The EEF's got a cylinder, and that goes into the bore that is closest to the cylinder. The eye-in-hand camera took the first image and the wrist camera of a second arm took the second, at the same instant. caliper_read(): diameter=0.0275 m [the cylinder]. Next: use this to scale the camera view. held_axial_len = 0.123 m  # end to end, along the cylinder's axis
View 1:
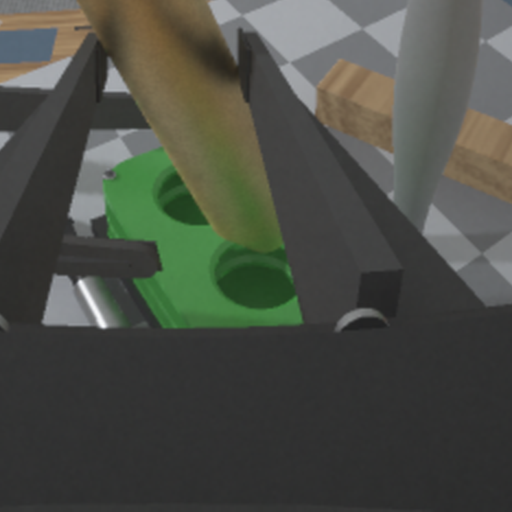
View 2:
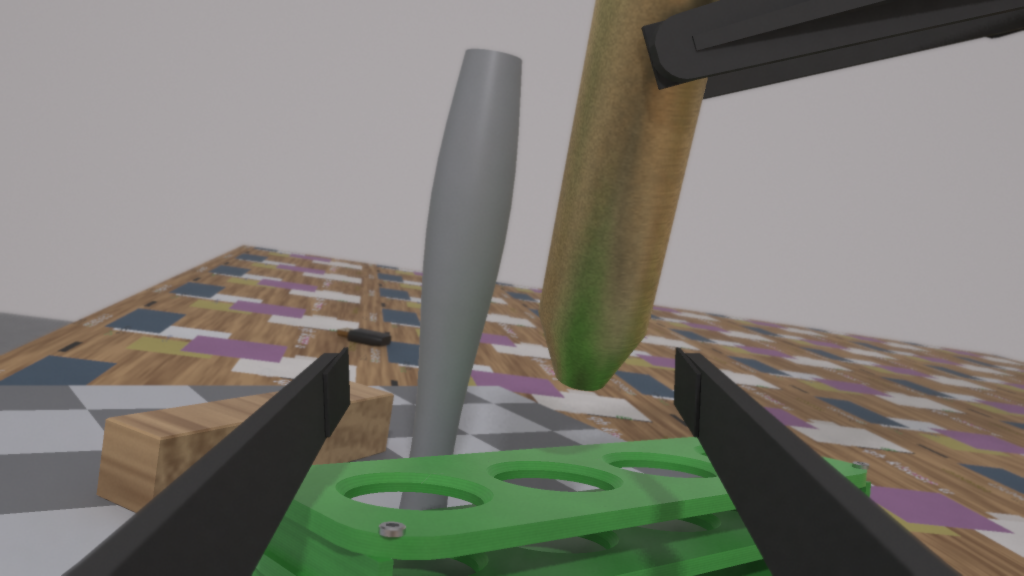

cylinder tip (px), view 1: (268, 235)
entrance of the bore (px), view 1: (259, 269)
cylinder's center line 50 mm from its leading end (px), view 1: (212, 131)
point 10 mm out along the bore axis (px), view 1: (262, 252)
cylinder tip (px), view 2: (580, 378)
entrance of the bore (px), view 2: (554, 475)
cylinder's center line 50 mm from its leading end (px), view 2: (619, 191)
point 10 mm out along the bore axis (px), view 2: (557, 436)
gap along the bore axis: 25.1 mm
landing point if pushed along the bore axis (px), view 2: (572, 475)
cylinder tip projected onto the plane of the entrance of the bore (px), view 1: (261, 280)

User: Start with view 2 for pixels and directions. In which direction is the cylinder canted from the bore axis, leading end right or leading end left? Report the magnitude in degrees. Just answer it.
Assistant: left, 6 degrees

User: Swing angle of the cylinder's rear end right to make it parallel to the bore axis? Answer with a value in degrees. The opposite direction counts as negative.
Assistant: -6

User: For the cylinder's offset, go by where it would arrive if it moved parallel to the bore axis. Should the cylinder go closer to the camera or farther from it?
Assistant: Closer

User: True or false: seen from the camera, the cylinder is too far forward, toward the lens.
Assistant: False

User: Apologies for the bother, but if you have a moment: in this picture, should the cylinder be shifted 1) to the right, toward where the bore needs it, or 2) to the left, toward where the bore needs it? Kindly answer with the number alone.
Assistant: 2

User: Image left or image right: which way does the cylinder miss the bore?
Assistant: Image right

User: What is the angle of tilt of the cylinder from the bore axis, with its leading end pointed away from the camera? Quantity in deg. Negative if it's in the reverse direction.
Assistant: +22

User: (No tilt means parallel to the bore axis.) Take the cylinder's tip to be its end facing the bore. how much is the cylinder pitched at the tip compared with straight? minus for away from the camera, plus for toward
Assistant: -22°
